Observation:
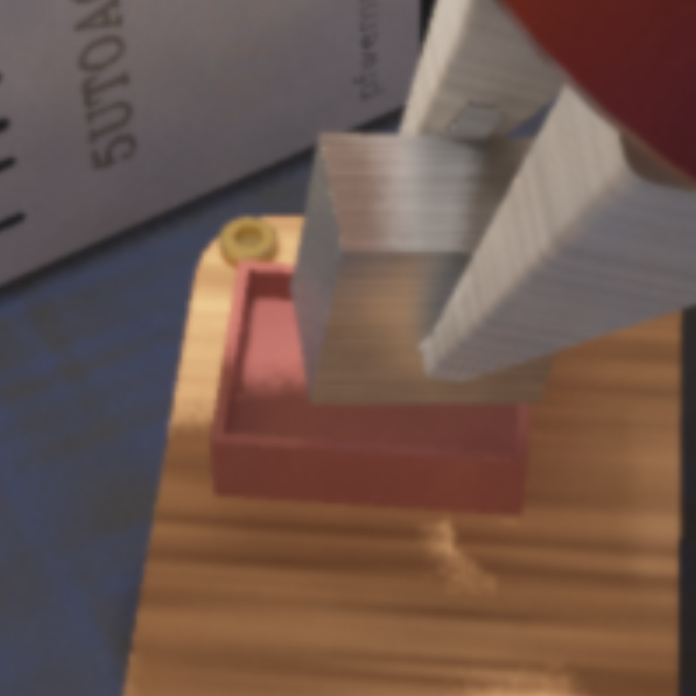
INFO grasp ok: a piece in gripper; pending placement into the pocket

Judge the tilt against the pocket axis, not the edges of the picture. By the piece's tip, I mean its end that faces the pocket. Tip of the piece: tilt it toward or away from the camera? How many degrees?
Away, 3°
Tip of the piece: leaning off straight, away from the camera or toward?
Toward
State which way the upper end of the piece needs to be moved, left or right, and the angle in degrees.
Left, 9 degrees
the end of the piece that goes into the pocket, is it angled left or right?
left
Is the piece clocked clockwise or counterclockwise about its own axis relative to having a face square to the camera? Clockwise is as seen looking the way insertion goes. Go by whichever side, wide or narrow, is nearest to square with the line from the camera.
Counterclockwise
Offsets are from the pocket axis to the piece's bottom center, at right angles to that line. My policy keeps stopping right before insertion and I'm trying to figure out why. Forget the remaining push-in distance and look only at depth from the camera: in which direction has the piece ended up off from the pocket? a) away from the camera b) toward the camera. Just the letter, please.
b
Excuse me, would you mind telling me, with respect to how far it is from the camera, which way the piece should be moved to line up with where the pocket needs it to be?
Farther from the camera
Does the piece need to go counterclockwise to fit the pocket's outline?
No
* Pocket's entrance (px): (377, 358)
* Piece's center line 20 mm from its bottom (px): (451, 198)
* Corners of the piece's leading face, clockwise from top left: (290, 287), (511, 289), (539, 403), (310, 404)
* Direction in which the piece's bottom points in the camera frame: [-0.17, 0.63, 0.76]
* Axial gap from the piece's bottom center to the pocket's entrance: 9 mm
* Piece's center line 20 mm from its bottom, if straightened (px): (416, 205)
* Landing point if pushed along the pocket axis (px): (412, 404)
